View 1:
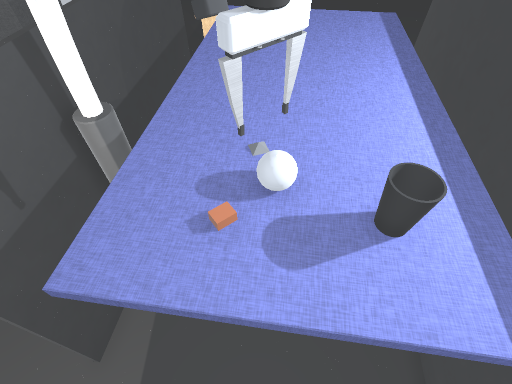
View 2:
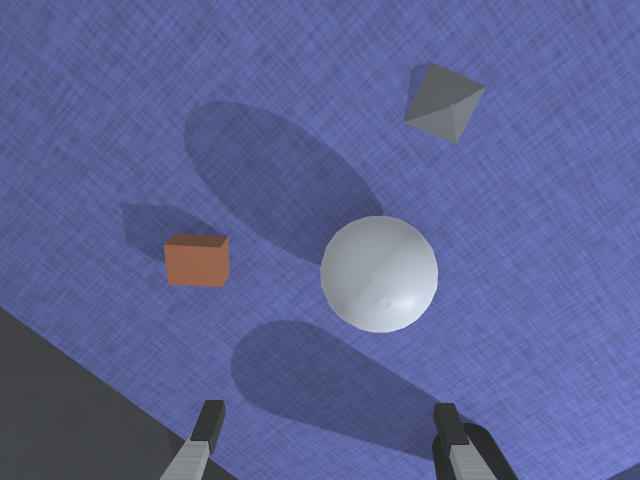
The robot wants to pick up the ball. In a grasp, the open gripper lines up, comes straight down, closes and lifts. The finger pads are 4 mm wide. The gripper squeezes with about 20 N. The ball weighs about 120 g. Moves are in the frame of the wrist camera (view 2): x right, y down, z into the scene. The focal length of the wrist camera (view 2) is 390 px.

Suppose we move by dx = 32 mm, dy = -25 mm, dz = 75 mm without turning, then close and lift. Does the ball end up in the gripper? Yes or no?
No
